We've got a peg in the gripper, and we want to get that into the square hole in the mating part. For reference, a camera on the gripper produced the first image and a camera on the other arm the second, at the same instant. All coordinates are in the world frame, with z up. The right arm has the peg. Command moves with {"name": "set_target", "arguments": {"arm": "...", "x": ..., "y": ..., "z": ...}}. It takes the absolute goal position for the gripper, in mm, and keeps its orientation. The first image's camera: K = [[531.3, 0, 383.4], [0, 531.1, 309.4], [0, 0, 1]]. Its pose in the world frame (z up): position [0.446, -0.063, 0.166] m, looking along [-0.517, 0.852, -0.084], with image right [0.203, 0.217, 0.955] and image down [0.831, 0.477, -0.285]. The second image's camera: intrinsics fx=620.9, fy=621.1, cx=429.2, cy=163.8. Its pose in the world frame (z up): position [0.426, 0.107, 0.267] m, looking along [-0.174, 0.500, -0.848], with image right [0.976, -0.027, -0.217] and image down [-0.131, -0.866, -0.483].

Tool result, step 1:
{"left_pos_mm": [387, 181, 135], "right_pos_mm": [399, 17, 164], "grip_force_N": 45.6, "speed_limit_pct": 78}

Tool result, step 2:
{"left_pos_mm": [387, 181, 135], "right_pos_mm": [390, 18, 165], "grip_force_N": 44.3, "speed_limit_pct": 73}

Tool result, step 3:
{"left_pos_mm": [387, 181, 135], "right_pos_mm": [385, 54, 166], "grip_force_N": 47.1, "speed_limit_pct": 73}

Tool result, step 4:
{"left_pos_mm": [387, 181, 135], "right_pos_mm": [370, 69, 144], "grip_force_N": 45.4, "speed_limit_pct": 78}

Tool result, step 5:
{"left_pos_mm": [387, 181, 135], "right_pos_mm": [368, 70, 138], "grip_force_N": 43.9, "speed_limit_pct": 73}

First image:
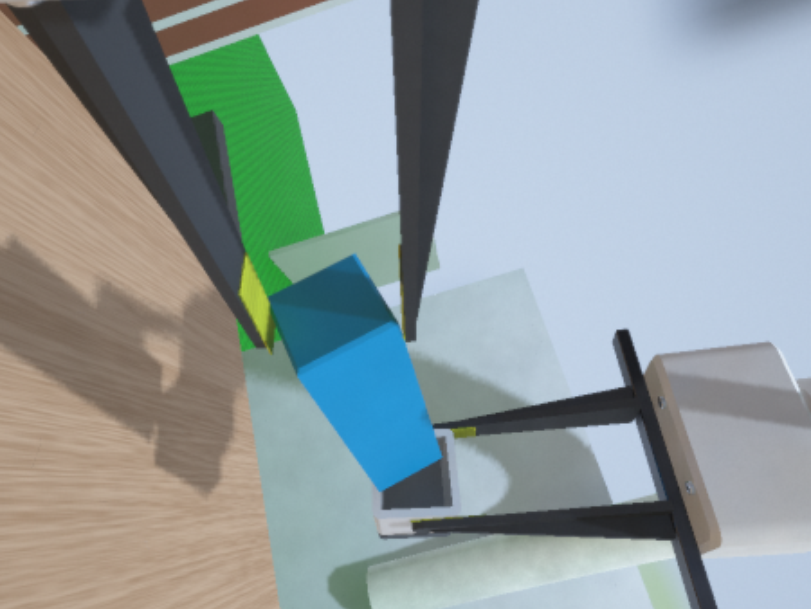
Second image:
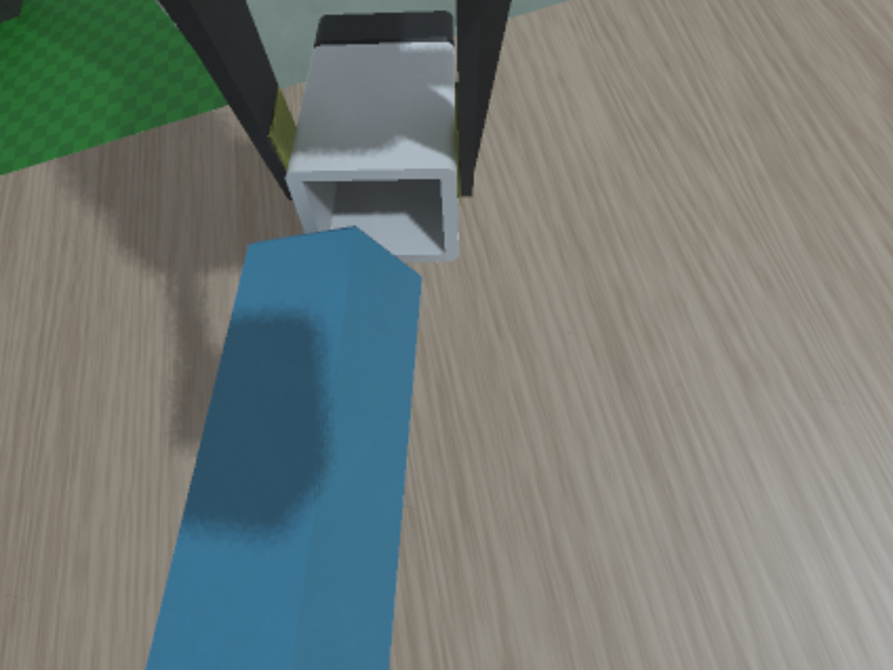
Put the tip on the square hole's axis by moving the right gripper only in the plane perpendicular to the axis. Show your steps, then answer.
Now at [368, 70, 138]
Move by [11, 1, 5]
x: 368 + 11 = 379
y: 70 + 1 = 71
z: 138 + 5 = 143
Answer: {"name": "set_target", "arguments": {"arm": "right", "x": 379, "y": 71, "z": 143}}

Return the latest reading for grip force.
43.9 N

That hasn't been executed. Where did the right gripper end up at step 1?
[399, 17, 164]
